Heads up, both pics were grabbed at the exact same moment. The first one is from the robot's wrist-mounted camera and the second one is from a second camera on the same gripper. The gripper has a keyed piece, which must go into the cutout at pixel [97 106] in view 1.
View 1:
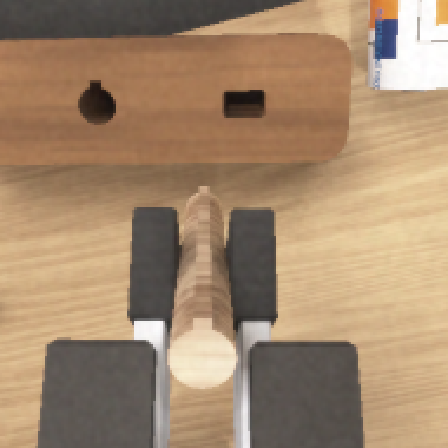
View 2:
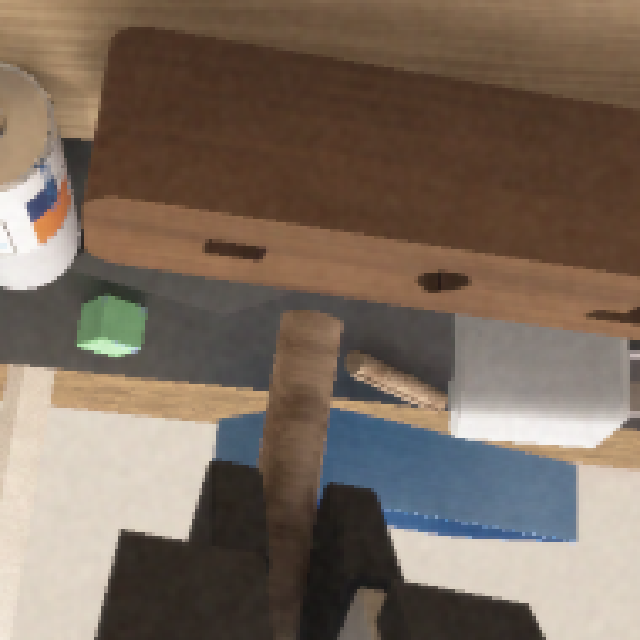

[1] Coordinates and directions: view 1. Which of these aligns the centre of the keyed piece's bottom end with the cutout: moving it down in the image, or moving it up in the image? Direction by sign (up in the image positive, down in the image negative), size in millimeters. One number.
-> 20.8

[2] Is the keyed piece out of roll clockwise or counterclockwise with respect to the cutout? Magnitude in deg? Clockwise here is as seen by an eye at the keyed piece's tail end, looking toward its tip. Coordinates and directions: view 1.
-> 2.0 deg clockwise

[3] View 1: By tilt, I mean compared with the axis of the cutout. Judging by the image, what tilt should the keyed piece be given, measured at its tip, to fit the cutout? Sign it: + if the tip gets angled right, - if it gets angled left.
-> 3.4°

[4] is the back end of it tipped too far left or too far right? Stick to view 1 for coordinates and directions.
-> right

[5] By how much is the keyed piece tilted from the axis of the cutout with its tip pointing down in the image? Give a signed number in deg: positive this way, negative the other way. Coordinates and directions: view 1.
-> 1.2

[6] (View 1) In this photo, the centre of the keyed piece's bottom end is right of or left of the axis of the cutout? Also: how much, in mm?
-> 27.0 mm right

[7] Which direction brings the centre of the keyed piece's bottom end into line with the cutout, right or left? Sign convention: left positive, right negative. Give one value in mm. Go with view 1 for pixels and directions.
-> 27.0
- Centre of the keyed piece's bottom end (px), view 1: (203, 210)
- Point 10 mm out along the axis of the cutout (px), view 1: (86, 111)
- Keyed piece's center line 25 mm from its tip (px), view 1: (203, 246)
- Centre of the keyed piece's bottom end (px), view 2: (311, 320)
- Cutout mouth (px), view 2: (442, 281)
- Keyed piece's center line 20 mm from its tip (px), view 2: (289, 465)
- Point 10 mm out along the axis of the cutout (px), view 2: (440, 338)
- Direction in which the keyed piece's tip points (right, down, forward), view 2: [0.18, -0.95, 0.25]
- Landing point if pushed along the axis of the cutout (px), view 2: (321, 207)
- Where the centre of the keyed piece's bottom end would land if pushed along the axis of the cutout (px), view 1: (207, 190)

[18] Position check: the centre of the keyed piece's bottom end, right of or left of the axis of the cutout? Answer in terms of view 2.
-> Left

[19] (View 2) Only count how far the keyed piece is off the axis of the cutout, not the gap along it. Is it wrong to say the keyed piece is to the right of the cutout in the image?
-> Yes
